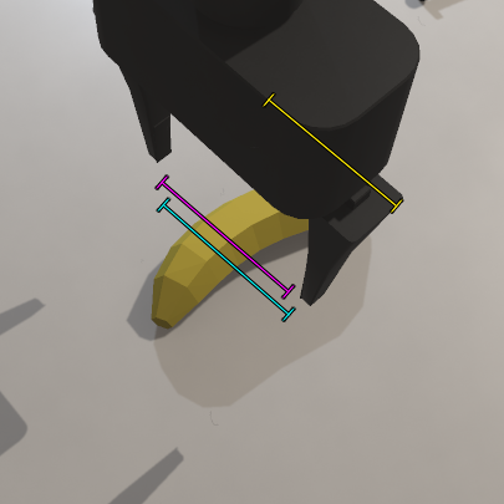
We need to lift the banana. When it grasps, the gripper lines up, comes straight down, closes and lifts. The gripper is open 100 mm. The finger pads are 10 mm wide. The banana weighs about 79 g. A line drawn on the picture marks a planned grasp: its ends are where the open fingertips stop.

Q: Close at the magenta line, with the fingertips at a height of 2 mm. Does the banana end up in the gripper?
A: Yes
